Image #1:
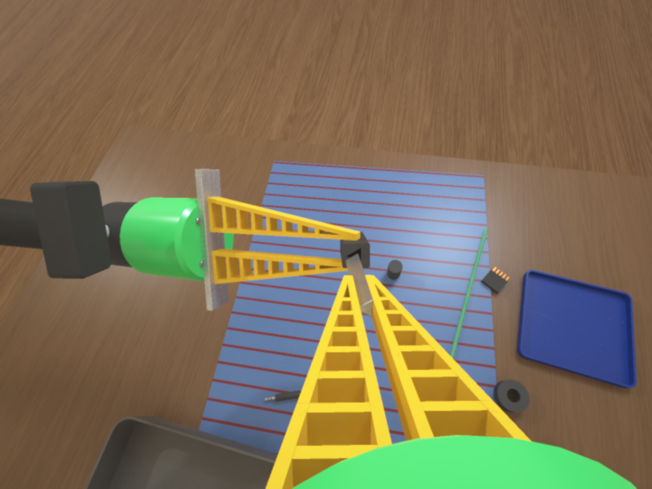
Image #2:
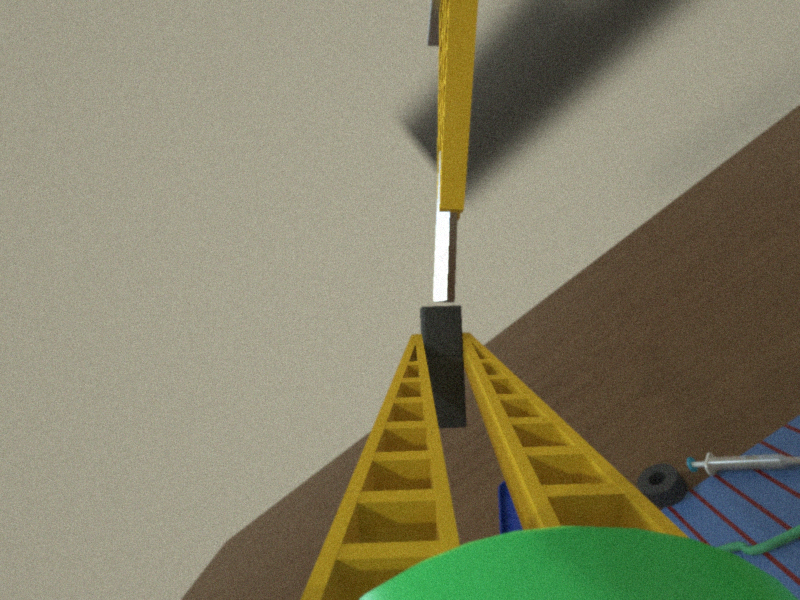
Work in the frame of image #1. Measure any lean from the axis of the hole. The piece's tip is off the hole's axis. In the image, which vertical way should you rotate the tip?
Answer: Down
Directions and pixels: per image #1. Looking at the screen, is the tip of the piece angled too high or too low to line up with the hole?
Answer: Too high
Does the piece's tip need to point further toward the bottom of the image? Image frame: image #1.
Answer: Yes
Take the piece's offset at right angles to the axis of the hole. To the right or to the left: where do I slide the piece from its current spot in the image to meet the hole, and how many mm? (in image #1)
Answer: To the right, 1.6 mm
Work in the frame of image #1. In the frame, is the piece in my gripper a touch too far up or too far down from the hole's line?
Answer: down
